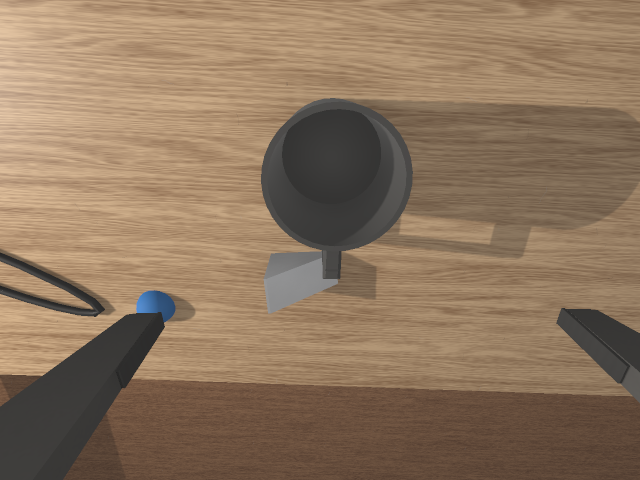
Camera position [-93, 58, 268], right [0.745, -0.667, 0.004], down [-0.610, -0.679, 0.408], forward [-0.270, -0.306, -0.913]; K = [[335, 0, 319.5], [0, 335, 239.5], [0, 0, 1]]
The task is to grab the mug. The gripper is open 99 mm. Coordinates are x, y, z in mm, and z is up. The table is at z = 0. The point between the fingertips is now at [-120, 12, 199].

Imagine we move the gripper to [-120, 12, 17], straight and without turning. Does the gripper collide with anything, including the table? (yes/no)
no
